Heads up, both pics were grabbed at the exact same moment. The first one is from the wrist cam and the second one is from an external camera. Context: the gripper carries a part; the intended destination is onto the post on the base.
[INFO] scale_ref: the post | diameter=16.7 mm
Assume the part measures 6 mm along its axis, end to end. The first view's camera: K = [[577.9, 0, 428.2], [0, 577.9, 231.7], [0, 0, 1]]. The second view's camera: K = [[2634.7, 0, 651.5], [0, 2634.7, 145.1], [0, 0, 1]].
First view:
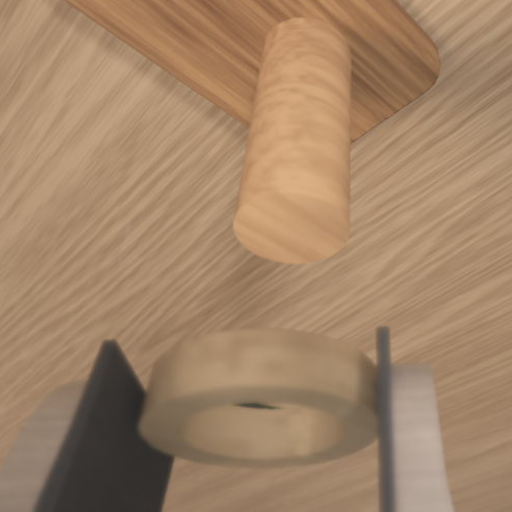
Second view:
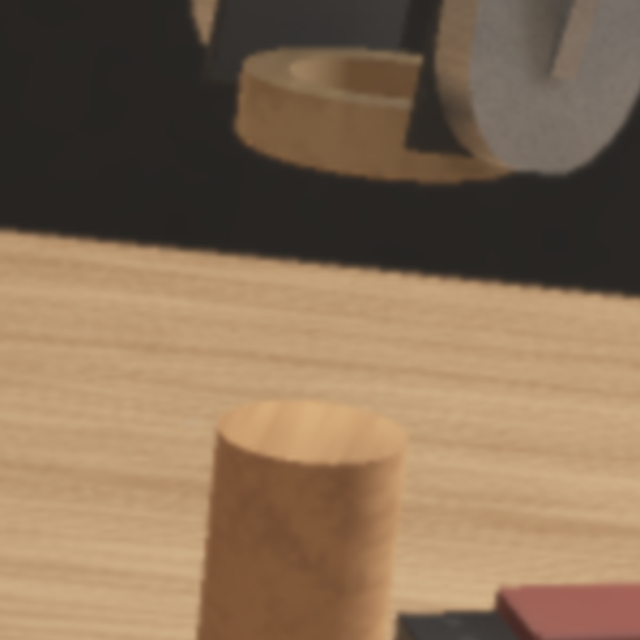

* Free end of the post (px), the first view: (292, 230)
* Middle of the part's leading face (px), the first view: (270, 380)
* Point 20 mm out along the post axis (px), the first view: (281, 356)
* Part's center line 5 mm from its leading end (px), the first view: (266, 424)
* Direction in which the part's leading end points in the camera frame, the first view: [-0.08, -0.79, 0.61]
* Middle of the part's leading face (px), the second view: (381, 145)
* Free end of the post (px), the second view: (313, 431)
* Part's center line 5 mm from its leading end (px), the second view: (387, 89)
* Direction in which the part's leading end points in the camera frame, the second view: [-0.13, 0.97, 0.20]
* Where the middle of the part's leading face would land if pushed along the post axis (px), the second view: (351, 423)
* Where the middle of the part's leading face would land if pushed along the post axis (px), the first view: (287, 211)
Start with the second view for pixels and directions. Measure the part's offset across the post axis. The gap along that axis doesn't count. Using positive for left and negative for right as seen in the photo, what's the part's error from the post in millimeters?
-3.2 mm
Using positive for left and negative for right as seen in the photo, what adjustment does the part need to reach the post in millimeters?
+3.2 mm
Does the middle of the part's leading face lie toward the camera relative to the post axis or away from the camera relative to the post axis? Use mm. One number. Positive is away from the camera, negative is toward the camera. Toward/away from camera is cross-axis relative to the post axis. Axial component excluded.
3.1
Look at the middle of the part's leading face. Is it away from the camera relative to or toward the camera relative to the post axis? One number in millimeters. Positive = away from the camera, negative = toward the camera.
3.1
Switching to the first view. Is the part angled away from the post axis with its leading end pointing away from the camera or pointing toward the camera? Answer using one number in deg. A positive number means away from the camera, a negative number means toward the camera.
0
